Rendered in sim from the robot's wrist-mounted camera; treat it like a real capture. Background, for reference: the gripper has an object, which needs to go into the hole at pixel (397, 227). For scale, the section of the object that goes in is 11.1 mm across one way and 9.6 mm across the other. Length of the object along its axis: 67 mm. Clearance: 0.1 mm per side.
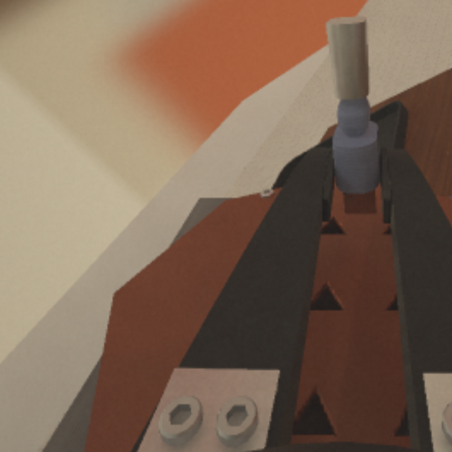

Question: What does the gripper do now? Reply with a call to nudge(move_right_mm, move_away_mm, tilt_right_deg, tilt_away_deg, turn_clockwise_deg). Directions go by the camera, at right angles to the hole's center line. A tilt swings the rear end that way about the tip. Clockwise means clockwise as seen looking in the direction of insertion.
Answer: nudge(13.0, 4.2, 4, -3, -4)
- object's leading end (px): (361, 208)
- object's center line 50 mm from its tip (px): (350, 72)
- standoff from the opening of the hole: 11.1 mm
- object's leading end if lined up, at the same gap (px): (398, 202)
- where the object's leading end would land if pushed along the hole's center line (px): (361, 234)
